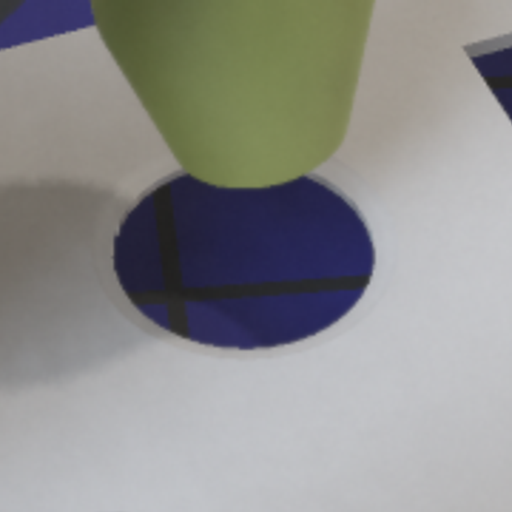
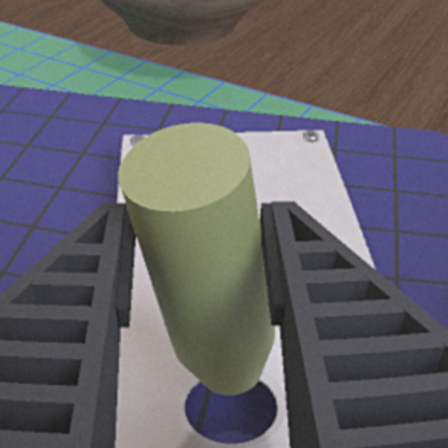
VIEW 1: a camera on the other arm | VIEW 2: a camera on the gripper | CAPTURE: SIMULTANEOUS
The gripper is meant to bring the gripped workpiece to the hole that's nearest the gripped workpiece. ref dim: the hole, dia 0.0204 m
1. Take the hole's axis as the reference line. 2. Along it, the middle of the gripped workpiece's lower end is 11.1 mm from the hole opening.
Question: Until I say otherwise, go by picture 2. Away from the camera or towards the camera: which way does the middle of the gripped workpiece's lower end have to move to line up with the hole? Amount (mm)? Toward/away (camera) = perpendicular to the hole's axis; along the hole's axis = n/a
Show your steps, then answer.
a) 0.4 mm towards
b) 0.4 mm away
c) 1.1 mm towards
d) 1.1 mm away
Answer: Picture 2: bottom at (231, 368), hole at (231, 404)
Picture 1: bottom at (260, 130), hole at (244, 243)
Let g be the gap along the axis, d the offset away from picture 2's camera, and s the offset to the right in picture 2
s ≈ -0.3 mm
In picture 2 it looks 7.6 mm out along the axis: 0.6 g + 0.8 d = 7.6
In picture 1 it looks 1.0 mm across the axis (right is positive): 0.96 d + 0.28 s = 1.0
Solving: g = 11.2 mm, d = 1.1 mm
So: c

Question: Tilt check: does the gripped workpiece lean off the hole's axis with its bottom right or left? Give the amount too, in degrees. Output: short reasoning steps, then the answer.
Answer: Bottom at (231, 368)
50 mm back along its center line: (190, 195)
If it were straight, that would be at (239, 168)
The difference has a component of 46.7 px left
At about 6.27 px/mm, that's 46.7 / 6.27 = 7.4 mm
Its upper end leans asin(7.4 / 50) = 9° that way, so its bottom points right
So: right, 9 degrees

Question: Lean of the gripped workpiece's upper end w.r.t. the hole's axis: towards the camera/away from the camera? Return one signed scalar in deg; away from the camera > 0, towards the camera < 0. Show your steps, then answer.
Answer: If it were straight, the gripped workpiece would be seen about 40° from end-on
It's seen about 33° from end-on
Its upper end leans 40 - 33 = 7° towards the camera, so its bottom points away from the camera
So: -7
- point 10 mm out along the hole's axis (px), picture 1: (246, 147)
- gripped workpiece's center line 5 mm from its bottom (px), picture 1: (250, 74)
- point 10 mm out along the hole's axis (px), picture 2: (232, 375)
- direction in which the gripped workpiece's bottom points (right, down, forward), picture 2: [0.16, 0.82, 0.56]
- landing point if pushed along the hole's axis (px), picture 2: (230, 400)
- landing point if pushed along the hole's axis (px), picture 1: (256, 238)

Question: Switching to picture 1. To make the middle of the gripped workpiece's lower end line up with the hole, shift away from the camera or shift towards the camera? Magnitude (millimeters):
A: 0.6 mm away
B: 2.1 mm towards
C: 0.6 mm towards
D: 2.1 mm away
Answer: C

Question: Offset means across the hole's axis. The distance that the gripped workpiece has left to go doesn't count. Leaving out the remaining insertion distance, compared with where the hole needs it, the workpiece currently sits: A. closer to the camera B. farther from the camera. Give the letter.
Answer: B

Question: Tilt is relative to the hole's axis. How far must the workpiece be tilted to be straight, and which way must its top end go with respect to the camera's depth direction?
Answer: 6 degrees, top end toward the camera

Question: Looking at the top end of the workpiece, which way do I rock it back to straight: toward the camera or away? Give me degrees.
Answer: Toward the camera, 6°
